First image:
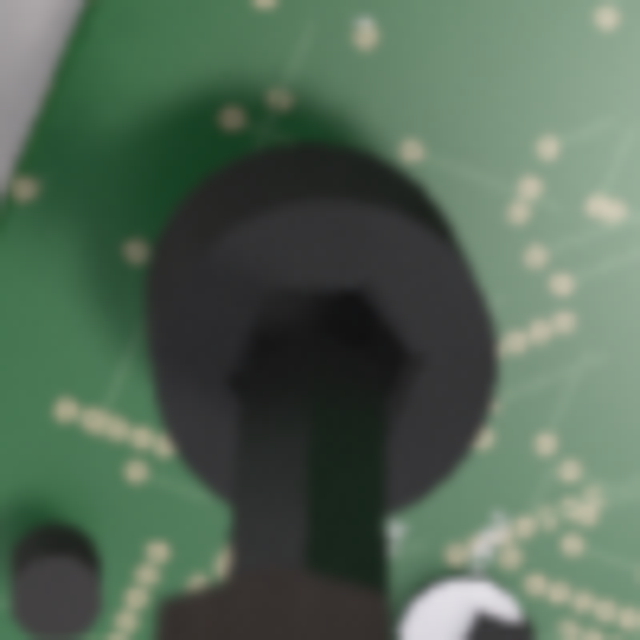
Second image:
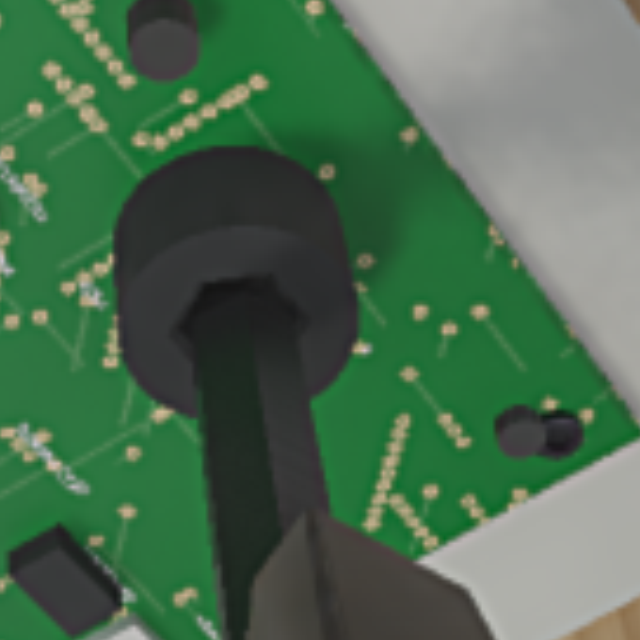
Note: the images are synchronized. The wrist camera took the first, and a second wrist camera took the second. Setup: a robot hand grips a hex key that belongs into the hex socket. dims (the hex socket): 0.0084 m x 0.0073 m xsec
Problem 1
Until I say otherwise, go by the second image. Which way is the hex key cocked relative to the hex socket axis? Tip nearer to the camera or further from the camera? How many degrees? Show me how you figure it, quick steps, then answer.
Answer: If it were straight, the hex key would be seen about 37° from end-on
It's seen about 29° from end-on
Its back end leans 37 - 29 = 8° nearer to the camera, so its tip points further from the camera
=> Further, 8°

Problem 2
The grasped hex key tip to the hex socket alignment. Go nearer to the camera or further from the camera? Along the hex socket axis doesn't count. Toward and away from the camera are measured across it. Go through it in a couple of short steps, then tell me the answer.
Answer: The second image: tip at (242, 339), hex socket at (239, 327)
The first image: tip at (314, 399), hex socket at (326, 368)
Let g be the gap along the axis, d the offset away from the second image's camera, and s the offset to the right in the second image
s ≈ 0.1 mm
In the second image it looks 0.8 mm out along the axis: 0.6 g + 0.8 d = 0.8
In the first image it looks -0.9 mm across the axis (right is positive): 0.91 d - 0.42 s = -0.9
Solving: g = 2.6 mm, d = -0.9 mm
=> Further
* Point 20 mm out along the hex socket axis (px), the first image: (374, 534)
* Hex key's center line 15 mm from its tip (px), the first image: (310, 553)
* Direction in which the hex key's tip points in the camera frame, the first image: [0.03, -0.29, 0.96]
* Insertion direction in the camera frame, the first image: [-0.08, -0.21, 0.97]
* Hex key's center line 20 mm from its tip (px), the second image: (267, 506)
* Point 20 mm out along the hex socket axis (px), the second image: (266, 526)
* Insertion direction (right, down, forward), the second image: [-0.09, -0.49, 0.87]
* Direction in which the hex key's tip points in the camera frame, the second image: [-0.08, -0.36, 0.93]
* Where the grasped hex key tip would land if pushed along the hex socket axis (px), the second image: (238, 316)
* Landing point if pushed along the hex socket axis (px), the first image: (309, 380)

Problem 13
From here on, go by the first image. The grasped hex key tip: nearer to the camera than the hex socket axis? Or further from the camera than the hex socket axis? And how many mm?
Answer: Further, 0.3 mm
